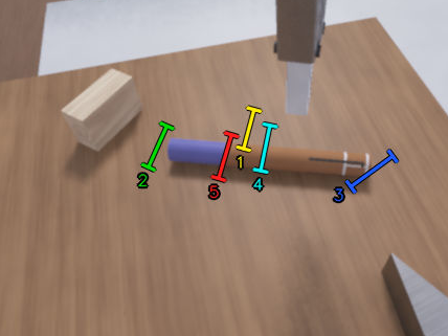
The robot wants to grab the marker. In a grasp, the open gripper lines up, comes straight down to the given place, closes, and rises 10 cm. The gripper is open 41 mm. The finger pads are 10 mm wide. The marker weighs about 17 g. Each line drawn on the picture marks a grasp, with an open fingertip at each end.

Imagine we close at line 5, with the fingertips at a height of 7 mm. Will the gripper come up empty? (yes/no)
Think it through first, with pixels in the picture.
Open fingertips: (218, 178) and (231, 134)
Way in: clear.
The fingers overlap it by 9 mm from their tips.
Width at the pads: 15 mm
Once gripped, the pads press on it head-on.
Weight: about 17 g
Center of mass: (267, 157), 30 mm horizontally from the middle of where it's gripped
The pads can hold that.
Answer: no
